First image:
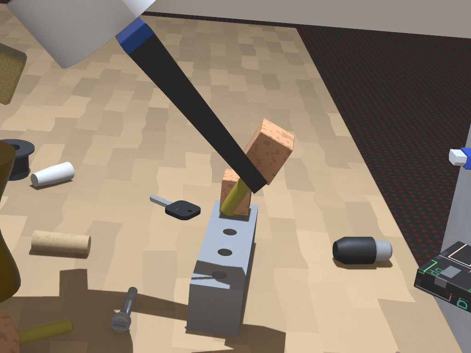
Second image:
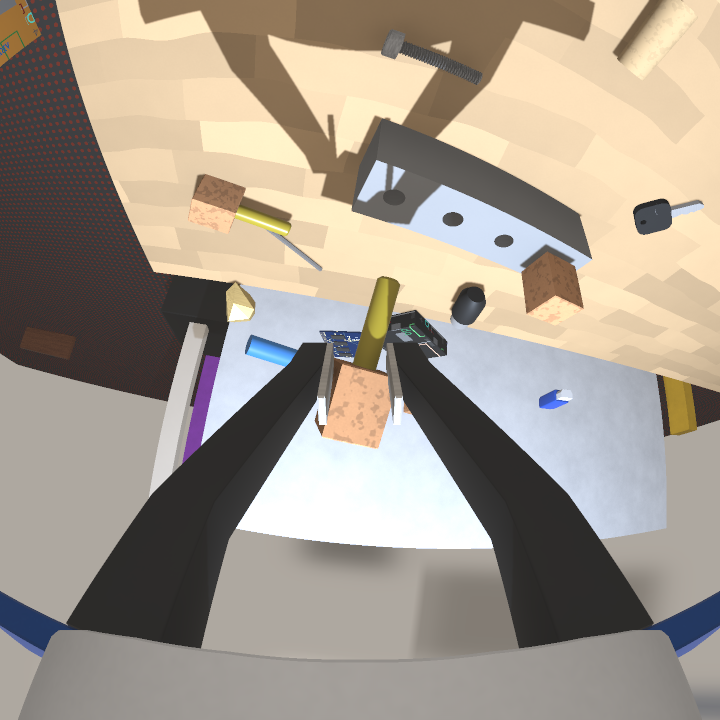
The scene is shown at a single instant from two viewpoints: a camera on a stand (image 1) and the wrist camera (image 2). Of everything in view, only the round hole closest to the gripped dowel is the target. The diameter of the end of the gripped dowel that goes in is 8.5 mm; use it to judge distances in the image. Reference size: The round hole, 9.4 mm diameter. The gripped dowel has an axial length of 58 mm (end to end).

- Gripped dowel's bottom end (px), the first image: [225, 211]
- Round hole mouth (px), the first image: [219, 275]
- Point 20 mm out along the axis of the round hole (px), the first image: [222, 245]
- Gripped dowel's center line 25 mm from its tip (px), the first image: [247, 179]
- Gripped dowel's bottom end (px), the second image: [389, 279]
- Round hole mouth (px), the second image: [394, 197]
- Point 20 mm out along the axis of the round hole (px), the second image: [391, 232]
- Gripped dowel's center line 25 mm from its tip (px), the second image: [370, 346]
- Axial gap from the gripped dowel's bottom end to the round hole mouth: 42 mm
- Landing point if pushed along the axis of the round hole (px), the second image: [395, 198]
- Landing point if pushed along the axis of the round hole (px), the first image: [219, 274]

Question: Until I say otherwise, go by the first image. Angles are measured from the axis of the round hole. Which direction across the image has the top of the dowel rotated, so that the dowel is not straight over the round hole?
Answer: Right

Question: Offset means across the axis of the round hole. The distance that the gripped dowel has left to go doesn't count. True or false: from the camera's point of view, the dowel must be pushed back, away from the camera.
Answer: False

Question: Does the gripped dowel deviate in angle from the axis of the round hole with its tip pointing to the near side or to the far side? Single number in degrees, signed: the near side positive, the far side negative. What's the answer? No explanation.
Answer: -5

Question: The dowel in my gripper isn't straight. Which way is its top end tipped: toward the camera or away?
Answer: Toward the camera.

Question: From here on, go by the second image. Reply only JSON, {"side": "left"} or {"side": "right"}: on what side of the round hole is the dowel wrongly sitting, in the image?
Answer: {"side": "right"}

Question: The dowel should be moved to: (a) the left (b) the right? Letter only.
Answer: a
